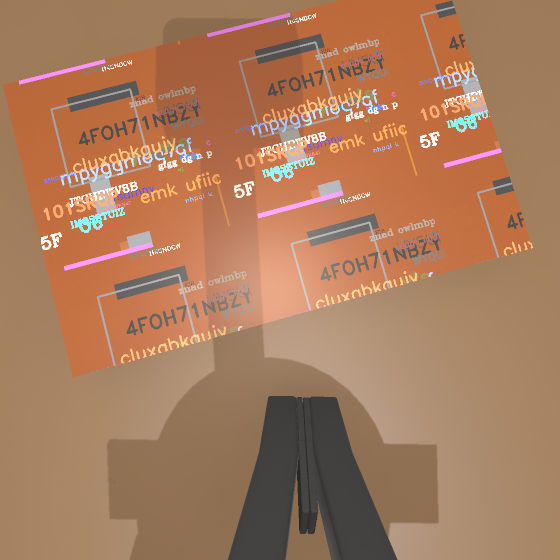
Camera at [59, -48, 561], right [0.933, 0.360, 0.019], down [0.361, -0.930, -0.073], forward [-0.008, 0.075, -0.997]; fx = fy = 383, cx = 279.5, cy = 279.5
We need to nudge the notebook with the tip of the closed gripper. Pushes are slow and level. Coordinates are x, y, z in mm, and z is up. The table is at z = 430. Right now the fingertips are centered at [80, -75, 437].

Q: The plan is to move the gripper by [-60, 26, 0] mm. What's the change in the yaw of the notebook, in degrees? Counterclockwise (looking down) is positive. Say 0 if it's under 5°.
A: -21

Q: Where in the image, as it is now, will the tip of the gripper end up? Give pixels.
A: [155, 265]

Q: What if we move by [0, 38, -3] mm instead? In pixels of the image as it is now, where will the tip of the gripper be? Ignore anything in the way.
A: [341, 295]

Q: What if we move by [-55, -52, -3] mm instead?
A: [79, 499]
